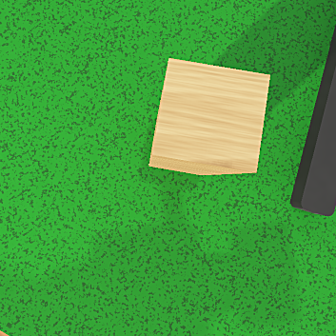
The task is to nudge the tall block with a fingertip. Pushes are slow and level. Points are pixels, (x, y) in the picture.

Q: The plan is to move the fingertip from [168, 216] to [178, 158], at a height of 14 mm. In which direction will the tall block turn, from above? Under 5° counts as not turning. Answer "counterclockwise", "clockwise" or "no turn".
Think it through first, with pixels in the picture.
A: In the picture, it goes mostly up.
The center of mass is at [190, 134]. Projected to the push's height, it's at [181, 143].
The push's line passes through the center of mass.
Pushing up, through the center of mass, slides it with almost no turn.
Answer: no turn
